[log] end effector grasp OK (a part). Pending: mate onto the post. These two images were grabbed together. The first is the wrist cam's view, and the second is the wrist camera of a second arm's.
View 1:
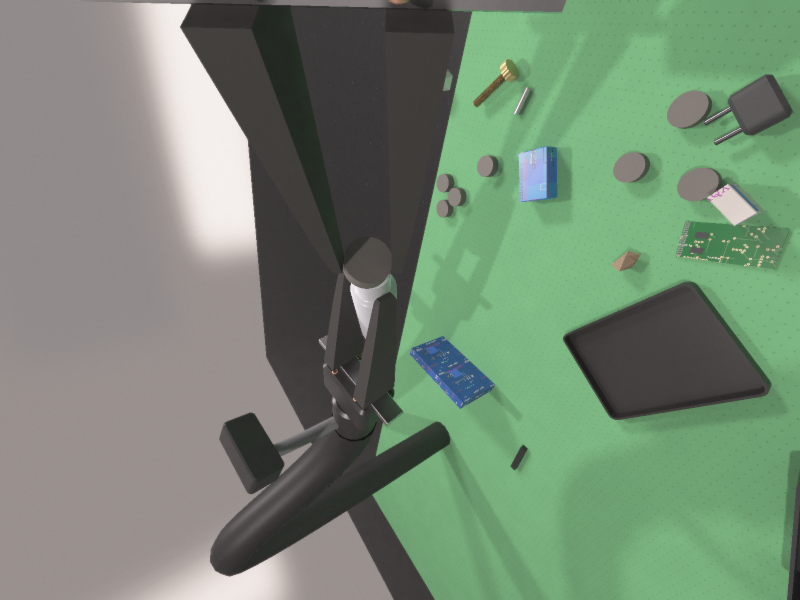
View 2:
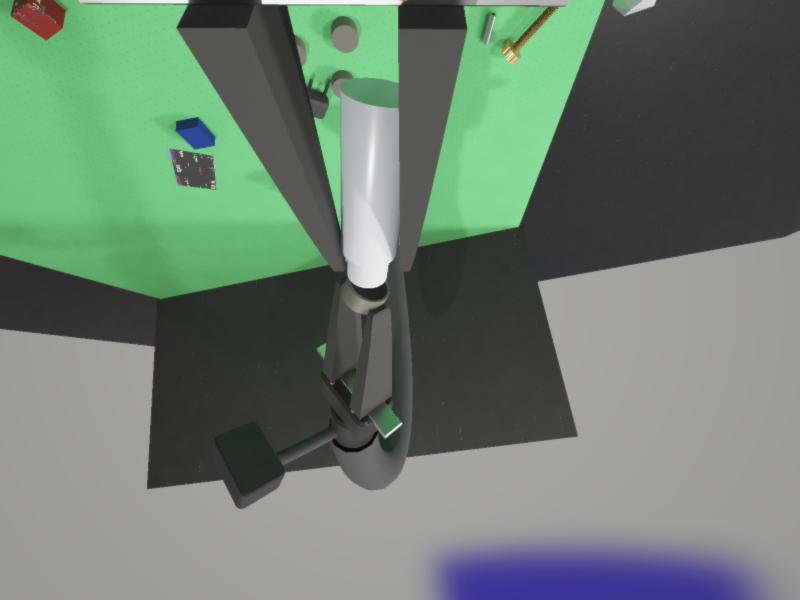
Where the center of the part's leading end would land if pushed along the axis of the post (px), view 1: (366, 271)
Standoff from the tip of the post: 6.5 mm
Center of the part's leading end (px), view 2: (369, 284)
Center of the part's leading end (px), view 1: (366, 266)
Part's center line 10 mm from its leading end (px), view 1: (368, 261)
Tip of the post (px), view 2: (367, 274)
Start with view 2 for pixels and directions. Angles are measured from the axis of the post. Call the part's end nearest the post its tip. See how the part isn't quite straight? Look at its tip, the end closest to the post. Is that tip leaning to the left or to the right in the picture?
Right
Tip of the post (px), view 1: (371, 271)
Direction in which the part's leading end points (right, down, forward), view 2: [0.45, -0.58, -0.68]
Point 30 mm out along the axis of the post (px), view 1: (367, 244)
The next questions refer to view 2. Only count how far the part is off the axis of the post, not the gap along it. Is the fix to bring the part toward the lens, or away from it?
Away from the lens, 2.2 mm.
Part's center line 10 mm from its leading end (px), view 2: (363, 294)
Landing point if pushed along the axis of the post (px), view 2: (370, 277)
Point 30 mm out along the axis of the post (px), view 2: (364, 305)
